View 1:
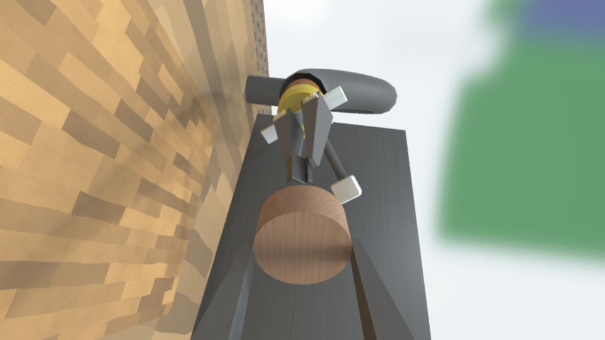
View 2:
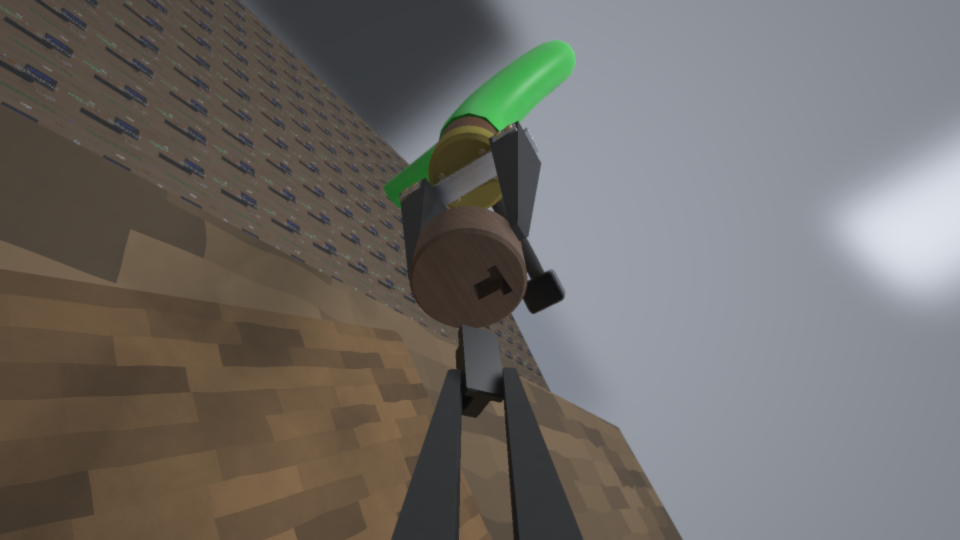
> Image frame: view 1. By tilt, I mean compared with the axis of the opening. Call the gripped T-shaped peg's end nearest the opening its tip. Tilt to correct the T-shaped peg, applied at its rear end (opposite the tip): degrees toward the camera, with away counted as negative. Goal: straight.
-10°
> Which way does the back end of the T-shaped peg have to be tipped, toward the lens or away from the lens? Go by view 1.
Away from the lens
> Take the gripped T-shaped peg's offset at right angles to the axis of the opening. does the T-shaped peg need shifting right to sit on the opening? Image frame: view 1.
yes
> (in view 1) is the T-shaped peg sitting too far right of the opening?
no
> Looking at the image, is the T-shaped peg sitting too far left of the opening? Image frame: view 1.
Yes
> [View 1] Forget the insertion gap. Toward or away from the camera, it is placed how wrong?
Too much toward the camera
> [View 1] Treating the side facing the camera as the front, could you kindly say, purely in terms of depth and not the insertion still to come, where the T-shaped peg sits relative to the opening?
In front of it
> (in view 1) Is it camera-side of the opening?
Yes.
